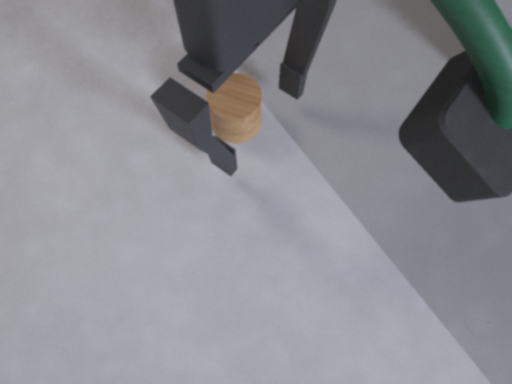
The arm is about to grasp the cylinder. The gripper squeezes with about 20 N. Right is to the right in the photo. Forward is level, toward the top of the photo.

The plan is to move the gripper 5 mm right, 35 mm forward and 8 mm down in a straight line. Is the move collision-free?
No.
